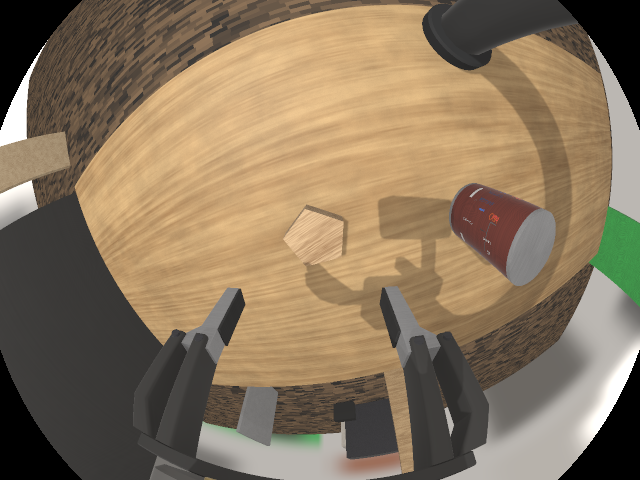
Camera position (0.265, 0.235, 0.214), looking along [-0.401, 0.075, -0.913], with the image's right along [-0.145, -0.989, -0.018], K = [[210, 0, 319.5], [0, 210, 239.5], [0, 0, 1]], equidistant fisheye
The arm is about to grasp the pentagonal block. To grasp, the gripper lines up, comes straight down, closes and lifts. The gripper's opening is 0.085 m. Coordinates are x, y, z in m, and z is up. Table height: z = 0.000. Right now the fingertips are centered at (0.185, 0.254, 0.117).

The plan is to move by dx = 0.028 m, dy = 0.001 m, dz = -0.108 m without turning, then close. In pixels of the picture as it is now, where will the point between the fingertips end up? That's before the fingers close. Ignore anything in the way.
(310, 205)

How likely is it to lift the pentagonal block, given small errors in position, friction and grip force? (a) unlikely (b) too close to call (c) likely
a

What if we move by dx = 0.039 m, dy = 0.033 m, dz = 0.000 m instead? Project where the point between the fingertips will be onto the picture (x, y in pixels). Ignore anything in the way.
(239, 246)

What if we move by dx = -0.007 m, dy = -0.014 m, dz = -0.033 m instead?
(332, 274)
